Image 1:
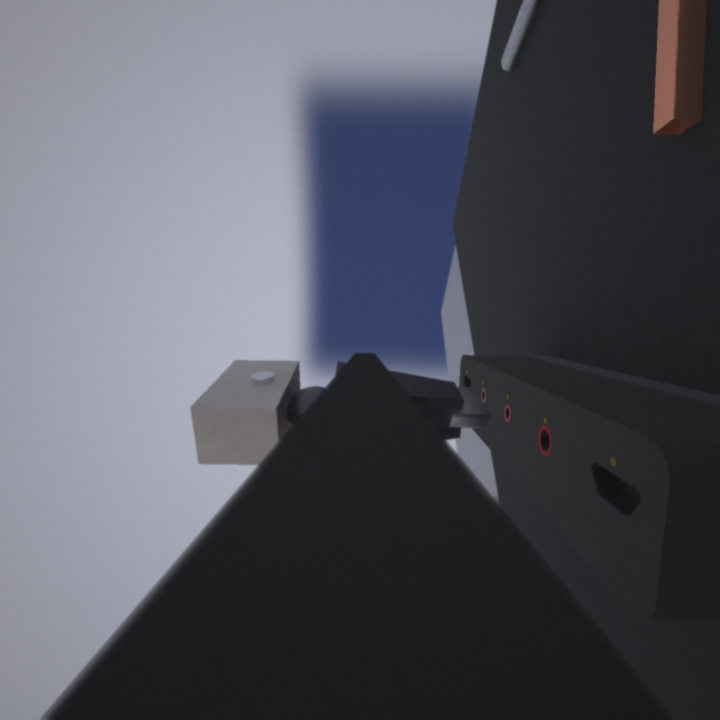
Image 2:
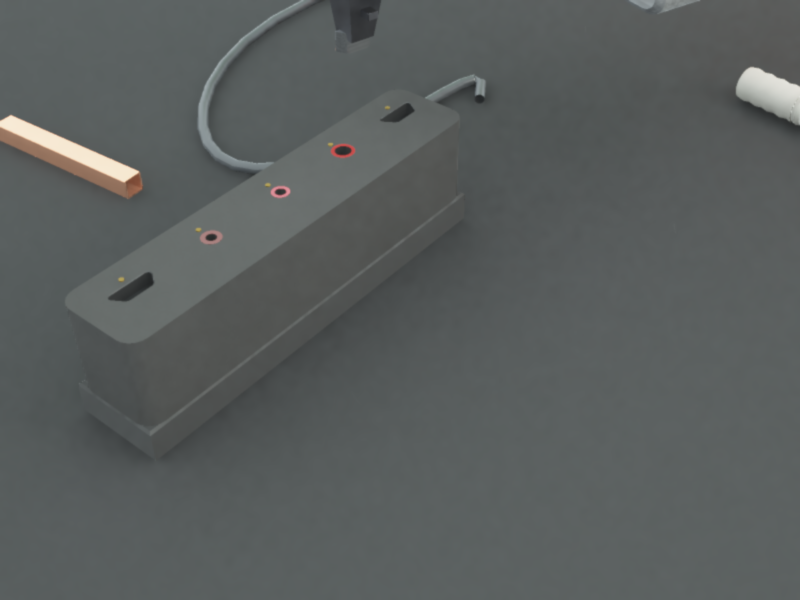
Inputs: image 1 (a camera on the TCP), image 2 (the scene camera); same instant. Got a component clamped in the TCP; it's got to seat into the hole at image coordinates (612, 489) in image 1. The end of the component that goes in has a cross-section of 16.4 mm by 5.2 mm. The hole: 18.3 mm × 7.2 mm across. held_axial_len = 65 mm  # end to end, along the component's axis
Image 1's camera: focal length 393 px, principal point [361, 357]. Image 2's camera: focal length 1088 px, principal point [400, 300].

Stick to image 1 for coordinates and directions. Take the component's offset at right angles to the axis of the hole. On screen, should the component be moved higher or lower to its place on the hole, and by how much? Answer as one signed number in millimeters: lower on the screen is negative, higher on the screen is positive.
-18 mm
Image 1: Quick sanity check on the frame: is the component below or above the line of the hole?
Above
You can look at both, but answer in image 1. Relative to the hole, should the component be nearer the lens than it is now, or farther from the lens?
Nearer
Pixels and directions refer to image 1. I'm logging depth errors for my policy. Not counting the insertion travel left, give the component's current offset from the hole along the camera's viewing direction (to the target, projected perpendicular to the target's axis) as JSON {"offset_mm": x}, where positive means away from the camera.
{"offset_mm": 3}
